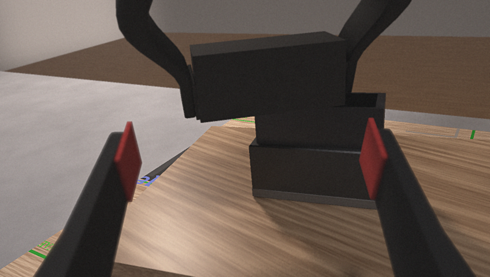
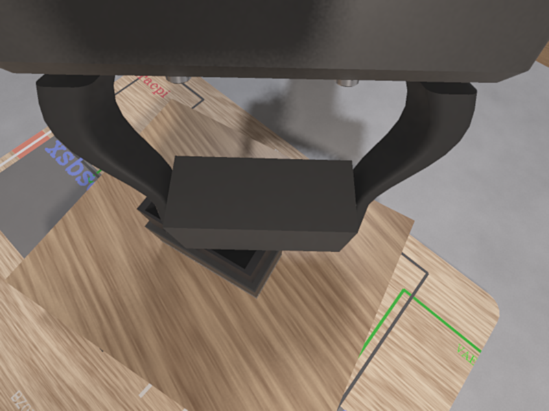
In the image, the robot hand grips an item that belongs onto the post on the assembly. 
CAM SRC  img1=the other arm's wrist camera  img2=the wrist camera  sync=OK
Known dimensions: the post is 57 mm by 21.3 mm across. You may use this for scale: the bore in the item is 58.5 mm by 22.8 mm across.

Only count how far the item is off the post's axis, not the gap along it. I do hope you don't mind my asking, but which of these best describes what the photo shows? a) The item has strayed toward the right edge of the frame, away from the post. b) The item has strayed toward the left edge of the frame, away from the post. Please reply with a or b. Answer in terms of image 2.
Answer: a

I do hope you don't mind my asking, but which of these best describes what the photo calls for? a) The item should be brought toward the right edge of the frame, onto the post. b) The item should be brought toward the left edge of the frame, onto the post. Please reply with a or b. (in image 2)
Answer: b

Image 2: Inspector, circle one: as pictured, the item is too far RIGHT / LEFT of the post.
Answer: Right

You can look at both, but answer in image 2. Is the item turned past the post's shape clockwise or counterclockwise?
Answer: counterclockwise

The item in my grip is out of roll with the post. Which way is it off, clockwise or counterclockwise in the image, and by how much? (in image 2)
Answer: Counterclockwise, by 29°.

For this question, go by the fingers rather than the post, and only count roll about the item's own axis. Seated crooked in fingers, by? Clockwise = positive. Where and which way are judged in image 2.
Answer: +2°
